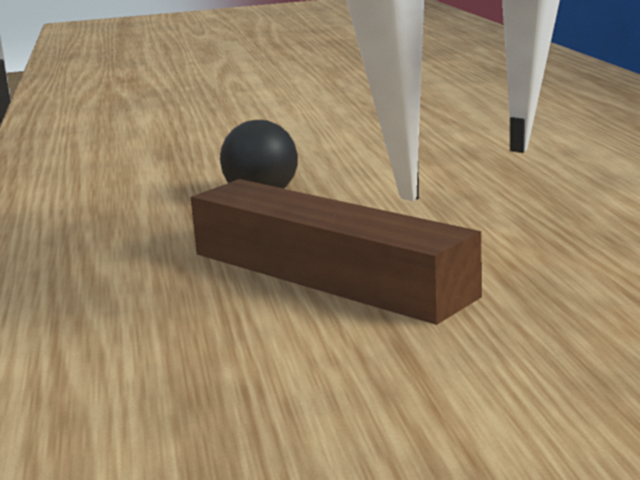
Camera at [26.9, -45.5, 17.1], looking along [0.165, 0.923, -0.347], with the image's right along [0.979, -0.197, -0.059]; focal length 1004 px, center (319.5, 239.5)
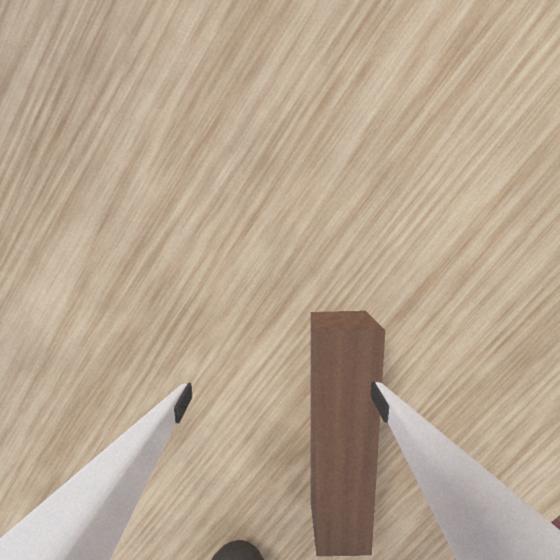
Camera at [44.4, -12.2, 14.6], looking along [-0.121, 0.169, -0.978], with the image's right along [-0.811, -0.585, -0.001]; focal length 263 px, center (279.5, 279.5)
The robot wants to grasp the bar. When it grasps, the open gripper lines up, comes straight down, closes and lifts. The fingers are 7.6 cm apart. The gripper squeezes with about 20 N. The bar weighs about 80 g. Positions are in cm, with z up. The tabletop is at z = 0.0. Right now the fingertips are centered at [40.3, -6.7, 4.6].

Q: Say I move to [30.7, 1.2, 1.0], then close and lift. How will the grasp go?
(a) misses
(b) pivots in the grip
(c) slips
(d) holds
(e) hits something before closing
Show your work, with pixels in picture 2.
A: Open fingertips: [271, 518] and [387, 518]
Their height above the table: 1.0 cm
Way in: clear.
The fingers overlap it by 1.9 cm from their tips.
Width at the pads: 3.2 cm
Once gripped, the pads press on it head-on.
Weight: about 80 g
Center of mass: [341, 433], 6.9 cm horizontally from the middle of where it's gripped
The pads can hold that.
Answer: d

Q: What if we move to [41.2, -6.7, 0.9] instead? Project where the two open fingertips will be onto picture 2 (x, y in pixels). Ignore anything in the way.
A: [200, 341] and [336, 340]

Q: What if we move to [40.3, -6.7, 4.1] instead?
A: [196, 382] and [366, 381]

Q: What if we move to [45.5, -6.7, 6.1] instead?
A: [52, 338] and [270, 337]
